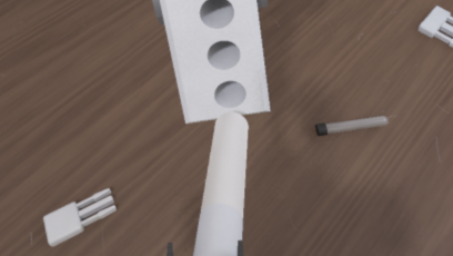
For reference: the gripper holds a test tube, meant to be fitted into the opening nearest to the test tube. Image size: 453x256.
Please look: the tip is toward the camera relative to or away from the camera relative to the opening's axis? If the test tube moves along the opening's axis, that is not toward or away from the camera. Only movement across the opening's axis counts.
Away
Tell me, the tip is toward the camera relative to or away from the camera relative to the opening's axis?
Away
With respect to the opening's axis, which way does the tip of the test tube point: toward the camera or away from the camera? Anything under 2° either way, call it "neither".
neither
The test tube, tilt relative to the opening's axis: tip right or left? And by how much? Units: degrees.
Right, 7.9°
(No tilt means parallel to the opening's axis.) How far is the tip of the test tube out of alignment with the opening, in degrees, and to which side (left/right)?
7.9 degrees, right
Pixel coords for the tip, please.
[231, 124]
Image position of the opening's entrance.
[230, 94]
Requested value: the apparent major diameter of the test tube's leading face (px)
29 px
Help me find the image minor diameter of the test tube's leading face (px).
24 px
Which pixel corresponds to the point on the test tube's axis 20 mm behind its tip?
[226, 168]
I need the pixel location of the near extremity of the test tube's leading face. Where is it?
[230, 111]
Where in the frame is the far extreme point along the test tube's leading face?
[233, 136]
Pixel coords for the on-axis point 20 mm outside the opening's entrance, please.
[234, 132]
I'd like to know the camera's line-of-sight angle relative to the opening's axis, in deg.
34.5°
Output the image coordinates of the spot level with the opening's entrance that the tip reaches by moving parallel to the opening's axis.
[229, 104]
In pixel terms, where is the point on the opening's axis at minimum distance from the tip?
[232, 113]
